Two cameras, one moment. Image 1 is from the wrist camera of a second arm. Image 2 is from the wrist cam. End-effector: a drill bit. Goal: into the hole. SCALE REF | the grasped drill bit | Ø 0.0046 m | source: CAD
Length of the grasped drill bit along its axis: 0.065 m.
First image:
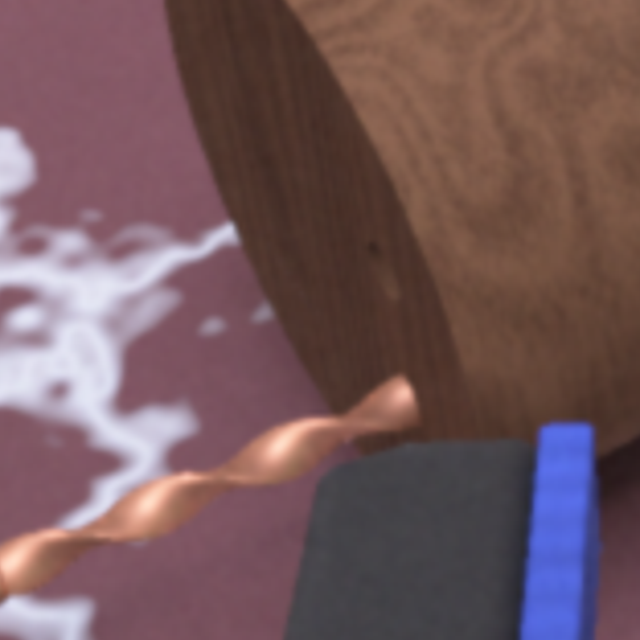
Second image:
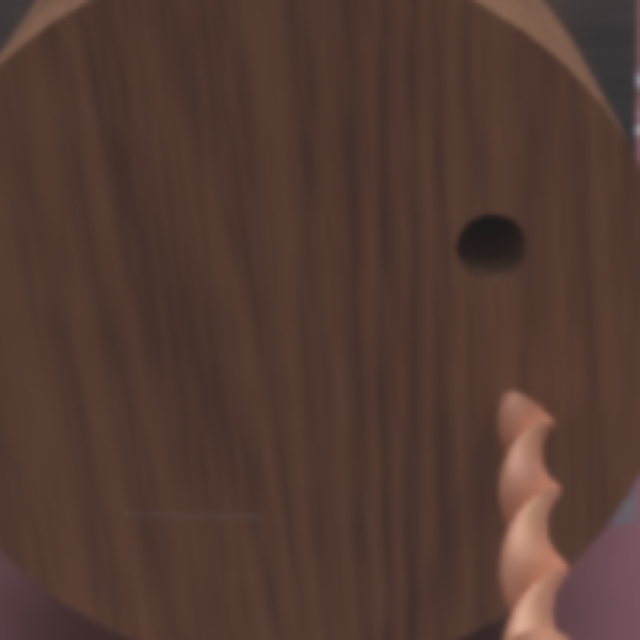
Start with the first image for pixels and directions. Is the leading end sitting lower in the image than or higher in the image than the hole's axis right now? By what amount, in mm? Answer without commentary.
11 mm lower
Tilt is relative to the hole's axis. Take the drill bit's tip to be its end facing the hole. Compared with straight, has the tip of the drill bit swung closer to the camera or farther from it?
closer
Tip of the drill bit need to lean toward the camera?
No
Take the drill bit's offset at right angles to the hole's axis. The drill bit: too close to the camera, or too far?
Too far
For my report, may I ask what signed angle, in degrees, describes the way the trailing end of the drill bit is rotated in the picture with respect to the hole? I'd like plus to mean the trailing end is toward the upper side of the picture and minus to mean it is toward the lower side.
+4°
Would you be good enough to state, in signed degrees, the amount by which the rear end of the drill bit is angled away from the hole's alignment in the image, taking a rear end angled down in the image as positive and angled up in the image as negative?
-4°
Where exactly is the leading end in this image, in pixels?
(411, 399)
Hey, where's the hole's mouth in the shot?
(383, 271)
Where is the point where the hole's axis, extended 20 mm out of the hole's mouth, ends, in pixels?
(161, 380)
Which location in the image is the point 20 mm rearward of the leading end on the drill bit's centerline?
(189, 494)
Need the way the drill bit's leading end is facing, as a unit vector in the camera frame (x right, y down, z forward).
[0.87, -0.32, 0.38]
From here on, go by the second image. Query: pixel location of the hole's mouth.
(491, 247)
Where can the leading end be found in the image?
(525, 410)
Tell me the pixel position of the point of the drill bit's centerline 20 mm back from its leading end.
(532, 531)
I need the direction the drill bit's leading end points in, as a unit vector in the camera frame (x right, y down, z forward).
[-0.03, -0.45, 0.89]
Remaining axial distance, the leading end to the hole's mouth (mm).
0 mm
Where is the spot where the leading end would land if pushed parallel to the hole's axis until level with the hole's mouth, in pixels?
(525, 409)
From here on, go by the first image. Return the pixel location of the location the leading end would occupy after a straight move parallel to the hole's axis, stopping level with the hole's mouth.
(414, 397)
